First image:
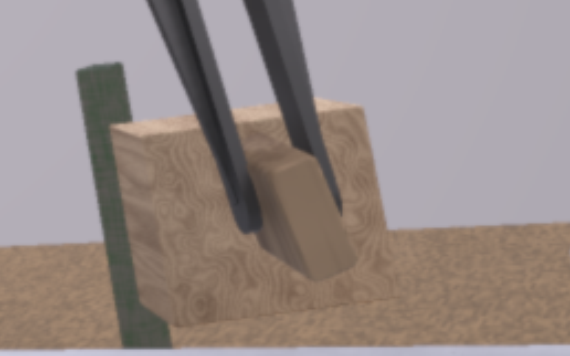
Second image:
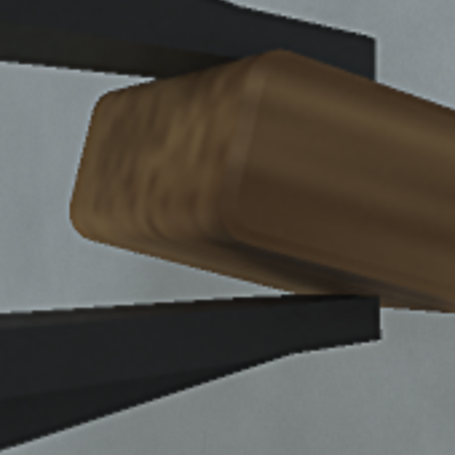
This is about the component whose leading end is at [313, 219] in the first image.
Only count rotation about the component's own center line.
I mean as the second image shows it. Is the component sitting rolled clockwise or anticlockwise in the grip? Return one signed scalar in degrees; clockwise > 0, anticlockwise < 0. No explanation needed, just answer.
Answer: 15
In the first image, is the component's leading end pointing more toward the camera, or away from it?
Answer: Toward
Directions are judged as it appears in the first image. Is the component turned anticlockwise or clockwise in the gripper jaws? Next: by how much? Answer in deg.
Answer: Anticlockwise, 15°
